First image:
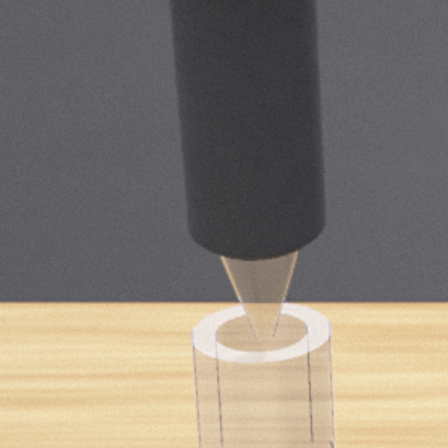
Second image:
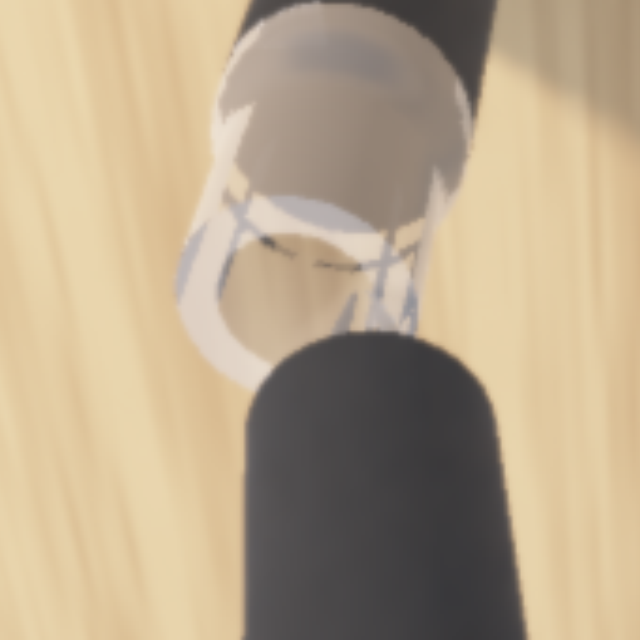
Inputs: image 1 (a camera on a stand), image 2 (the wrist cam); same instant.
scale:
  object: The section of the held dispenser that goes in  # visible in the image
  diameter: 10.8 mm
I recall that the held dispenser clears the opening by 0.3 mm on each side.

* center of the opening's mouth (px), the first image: (261, 331)
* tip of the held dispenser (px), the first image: (264, 337)
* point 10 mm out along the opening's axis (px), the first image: (257, 257)
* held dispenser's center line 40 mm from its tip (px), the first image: (246, 44)
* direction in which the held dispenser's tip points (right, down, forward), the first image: [-0.05, 0.86, 0.50]
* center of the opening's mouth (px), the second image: (297, 303)
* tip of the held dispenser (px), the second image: (363, 303)
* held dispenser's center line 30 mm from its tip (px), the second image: (381, 565)
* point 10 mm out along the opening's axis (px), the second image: (276, 383)
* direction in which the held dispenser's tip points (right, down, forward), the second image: [-0.16, -0.65, 0.74]
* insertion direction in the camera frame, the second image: [0.00, -0.67, 0.74]
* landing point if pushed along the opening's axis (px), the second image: (366, 290)
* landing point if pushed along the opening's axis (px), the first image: (265, 349)

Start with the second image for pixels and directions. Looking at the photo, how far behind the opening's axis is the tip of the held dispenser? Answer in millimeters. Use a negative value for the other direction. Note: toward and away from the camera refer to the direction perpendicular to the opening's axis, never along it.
-2.6

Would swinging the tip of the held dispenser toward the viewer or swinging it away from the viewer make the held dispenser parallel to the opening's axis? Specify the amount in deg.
toward, 4°

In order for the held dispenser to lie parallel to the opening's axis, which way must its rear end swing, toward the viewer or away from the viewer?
away

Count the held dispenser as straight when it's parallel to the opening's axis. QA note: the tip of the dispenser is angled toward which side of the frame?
Left

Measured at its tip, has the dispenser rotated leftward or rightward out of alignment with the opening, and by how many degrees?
Leftward, 8°

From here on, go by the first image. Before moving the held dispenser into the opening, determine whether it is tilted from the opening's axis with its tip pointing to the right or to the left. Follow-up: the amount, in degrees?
right, 1°

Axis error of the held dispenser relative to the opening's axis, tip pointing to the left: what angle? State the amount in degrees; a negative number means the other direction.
-1

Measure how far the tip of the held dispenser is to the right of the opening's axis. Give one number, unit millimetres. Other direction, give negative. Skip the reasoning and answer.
0.4
